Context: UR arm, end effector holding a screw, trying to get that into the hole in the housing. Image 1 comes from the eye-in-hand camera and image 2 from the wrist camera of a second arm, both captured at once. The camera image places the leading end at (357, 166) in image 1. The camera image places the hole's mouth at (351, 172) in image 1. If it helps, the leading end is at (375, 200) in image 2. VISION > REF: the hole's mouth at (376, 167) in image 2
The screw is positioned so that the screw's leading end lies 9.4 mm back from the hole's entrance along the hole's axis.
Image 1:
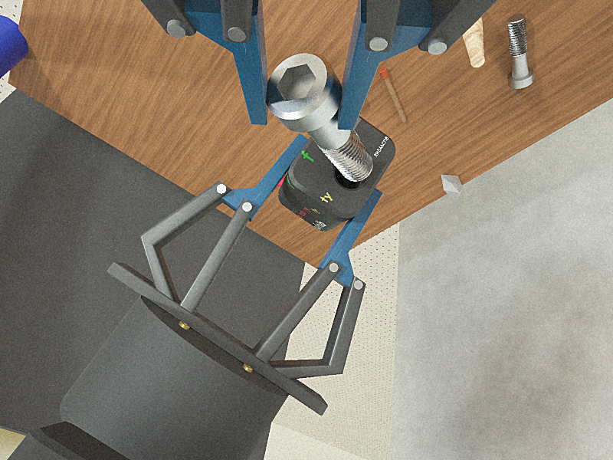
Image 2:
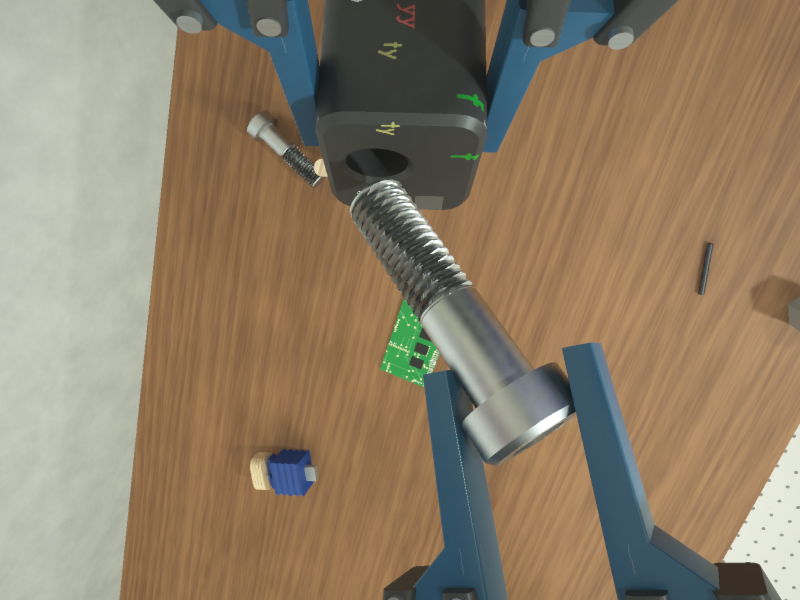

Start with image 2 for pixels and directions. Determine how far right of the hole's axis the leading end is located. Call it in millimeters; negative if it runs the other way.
-0.1
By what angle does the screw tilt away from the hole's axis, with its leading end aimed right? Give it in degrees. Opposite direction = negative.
-31
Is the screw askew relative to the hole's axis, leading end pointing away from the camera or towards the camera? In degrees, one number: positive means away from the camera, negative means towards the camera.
+15
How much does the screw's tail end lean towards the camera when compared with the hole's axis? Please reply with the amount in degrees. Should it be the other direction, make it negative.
+15
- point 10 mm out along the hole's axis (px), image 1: (357, 166)
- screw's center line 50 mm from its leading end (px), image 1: (319, 115)
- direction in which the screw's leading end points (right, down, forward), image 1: [0.39, 0.25, 0.89]
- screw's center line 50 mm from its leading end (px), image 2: (481, 355)
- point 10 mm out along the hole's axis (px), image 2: (375, 202)
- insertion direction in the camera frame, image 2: [0.03, -0.97, 0.25]
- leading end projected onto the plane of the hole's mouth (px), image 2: (376, 167)
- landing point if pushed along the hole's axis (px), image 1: (352, 171)
